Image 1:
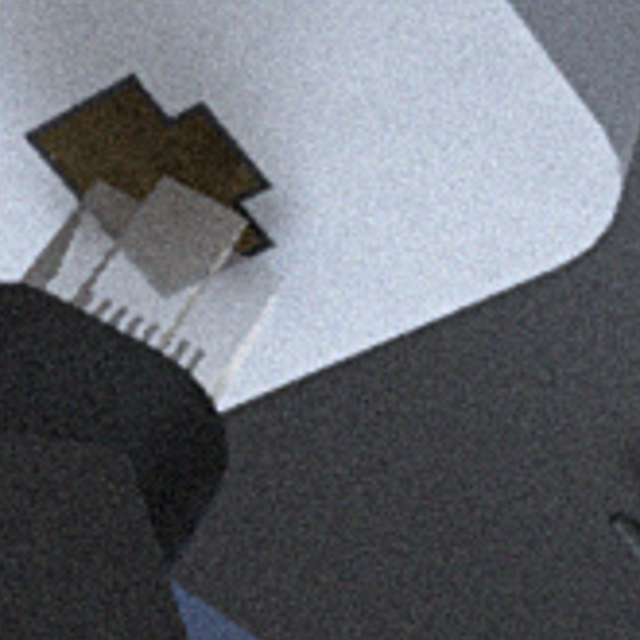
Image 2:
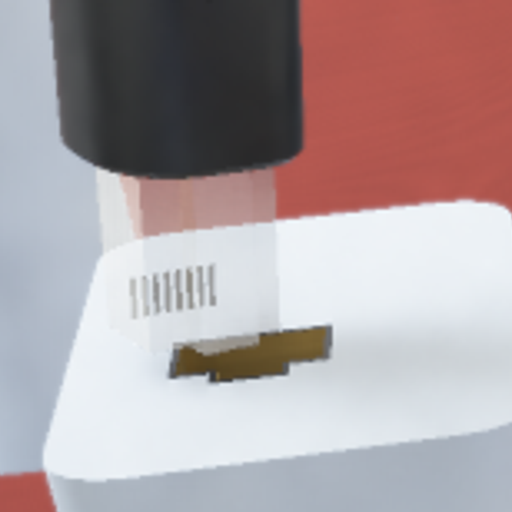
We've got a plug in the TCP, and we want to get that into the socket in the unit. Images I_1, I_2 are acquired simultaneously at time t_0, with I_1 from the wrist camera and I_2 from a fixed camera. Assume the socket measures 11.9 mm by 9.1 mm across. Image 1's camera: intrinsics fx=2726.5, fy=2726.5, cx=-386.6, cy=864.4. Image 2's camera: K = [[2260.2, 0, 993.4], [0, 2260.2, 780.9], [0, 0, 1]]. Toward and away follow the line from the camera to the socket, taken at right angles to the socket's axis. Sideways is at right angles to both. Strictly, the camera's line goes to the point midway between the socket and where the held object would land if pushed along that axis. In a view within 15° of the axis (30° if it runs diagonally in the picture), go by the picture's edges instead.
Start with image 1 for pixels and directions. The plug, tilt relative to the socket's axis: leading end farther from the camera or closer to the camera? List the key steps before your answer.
Leading end at [171, 272]
10 mm back along its center line: [102, 367]
If it were straight, that would be at [120, 391]
The difference has a component of 13.0 px closer to the camera
At about 13.74 px/mm, that's 13.0 / 13.74 = 0.9 mm
Its tail end leans asin(0.9 / 10) = 5° that way, so its leading end points farther from the camera
Answer: farther

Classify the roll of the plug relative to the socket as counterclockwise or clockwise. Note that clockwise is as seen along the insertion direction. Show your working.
Across its leading end, its midline runs from [79, 223] to [264, 320]
Matched to the socket, that would run from [113, 187] to [228, 354]
So it's rolled about 33° counterclockwise
Answer: counterclockwise

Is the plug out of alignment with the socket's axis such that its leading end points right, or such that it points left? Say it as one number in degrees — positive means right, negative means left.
8

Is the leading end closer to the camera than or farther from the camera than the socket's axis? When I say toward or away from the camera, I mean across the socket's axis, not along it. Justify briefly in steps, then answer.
Image 1: leading end at [171, 272], socket at [148, 190]
Image 2: leading end at [195, 330], socket at [251, 351]
Let g be the gap along the axis, d the offset away from image 1's camera, and s the offset to the right in image 1
s ≈ 2.9 mm
In image 1 it looks 3.5 mm out along the axis: 0.65 g + 0.76 d - 0.01 s = 3.5
In image 2 it looks 2.4 mm out along the axis: 0.94 g + 0.31 d - 0.16 s = 2.4
Solving: g = 2.1 mm, d = 2.8 mm
Answer: farther

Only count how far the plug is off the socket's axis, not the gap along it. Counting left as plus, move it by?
2.9 mm

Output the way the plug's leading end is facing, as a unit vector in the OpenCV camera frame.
[0.49, -0.64, 0.59]

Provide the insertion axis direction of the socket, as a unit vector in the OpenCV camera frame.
[0.38, -0.75, 0.53]

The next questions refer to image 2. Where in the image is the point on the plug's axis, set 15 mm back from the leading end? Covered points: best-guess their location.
[185, 149]

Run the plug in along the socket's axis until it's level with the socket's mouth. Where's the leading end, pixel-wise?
[201, 353]

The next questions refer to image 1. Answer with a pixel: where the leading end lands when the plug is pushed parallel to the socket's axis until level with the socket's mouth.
[181, 248]
